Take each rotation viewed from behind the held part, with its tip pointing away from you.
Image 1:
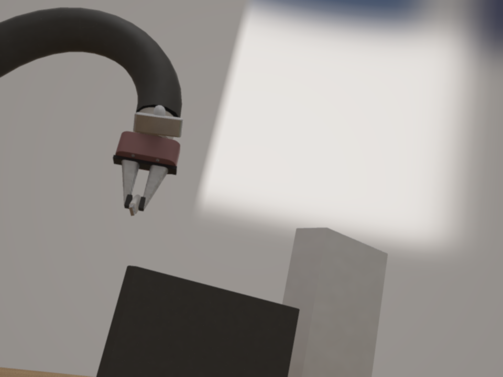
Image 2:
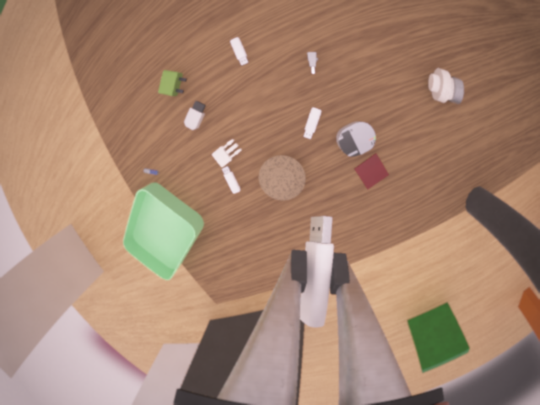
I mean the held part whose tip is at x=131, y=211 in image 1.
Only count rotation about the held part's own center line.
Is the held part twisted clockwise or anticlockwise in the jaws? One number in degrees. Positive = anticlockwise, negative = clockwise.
-21
